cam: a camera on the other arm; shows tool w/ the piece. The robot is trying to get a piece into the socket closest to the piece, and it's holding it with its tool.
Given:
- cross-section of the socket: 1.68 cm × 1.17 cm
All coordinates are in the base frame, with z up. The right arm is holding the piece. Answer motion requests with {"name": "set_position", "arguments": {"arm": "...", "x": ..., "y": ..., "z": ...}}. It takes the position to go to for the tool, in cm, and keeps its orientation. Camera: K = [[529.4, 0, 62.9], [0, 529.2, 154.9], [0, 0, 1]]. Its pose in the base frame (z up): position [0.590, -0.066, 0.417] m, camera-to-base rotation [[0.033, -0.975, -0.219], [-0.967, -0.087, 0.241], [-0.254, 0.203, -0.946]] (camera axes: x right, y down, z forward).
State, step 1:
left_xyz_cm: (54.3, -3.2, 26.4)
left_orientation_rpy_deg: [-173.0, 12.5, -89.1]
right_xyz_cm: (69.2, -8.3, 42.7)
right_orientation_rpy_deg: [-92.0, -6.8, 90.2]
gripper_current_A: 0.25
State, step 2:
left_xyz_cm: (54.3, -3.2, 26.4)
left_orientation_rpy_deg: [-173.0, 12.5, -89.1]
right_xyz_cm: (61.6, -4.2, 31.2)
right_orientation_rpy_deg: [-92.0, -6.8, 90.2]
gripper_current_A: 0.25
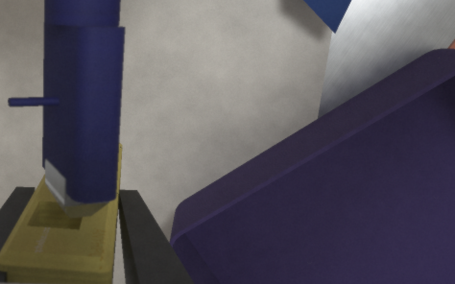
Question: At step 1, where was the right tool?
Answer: (69.2, -8.3, 42.7)

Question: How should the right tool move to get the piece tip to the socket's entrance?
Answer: {"name": "set_position", "arguments": {"arm": "right", "x": 61.2, "y": -3.6, "z": 30.4}}
